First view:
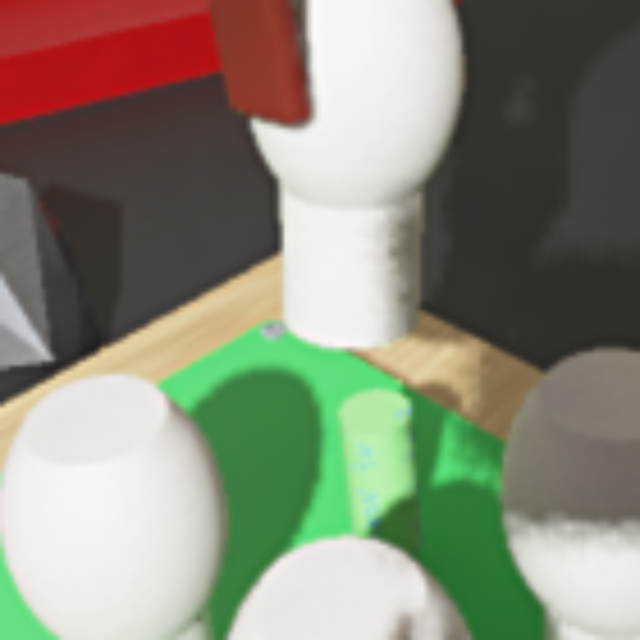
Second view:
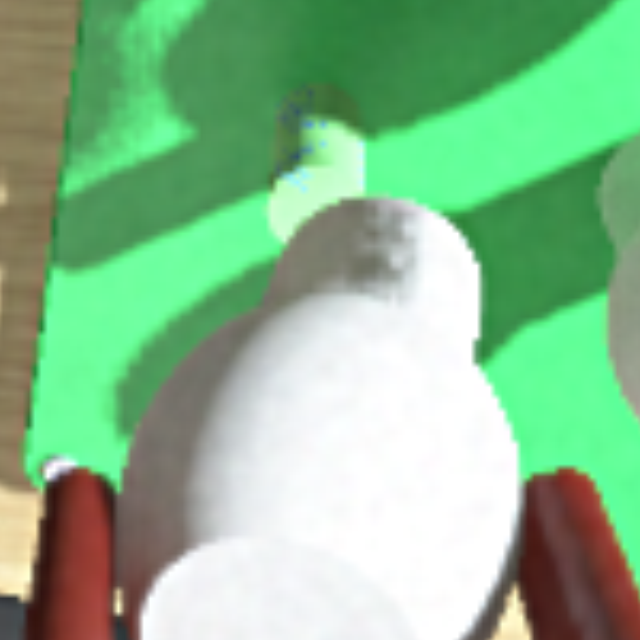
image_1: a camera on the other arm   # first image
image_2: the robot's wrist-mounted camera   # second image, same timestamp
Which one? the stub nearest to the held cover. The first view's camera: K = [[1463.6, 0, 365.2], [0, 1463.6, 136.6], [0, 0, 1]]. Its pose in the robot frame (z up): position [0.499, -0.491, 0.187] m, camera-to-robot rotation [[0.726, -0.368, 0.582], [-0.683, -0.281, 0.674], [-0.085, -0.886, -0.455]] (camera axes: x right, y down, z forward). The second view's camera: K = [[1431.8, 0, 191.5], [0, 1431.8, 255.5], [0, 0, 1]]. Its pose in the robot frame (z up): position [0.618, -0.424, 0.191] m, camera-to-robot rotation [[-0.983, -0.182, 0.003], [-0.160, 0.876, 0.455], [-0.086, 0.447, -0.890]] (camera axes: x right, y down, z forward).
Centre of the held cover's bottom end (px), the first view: (351,316)
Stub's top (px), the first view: (375,411)
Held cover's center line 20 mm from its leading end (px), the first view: (352,175)
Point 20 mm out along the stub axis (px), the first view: (362,293)
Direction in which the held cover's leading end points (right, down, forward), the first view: [-0.02, 0.93, 0.36]
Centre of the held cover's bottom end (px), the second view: (377,287)
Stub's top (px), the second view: (316,211)
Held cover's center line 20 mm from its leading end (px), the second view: (346,404)
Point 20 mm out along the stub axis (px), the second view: (315,305)
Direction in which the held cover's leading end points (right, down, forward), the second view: [0.23, -0.42, 0.88]
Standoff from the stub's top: 0.020 m
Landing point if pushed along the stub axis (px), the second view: (371,193)
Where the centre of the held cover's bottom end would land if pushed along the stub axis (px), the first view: (364,437)

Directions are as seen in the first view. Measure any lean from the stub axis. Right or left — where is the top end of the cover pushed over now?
It is pushed over to the right.

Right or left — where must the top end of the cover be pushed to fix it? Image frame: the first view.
It must be pushed to the left.

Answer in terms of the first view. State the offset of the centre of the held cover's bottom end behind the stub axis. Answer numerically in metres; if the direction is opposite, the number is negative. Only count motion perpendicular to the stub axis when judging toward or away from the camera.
-0.005

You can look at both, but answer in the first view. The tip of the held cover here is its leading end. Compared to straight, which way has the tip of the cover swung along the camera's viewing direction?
Toward the camera
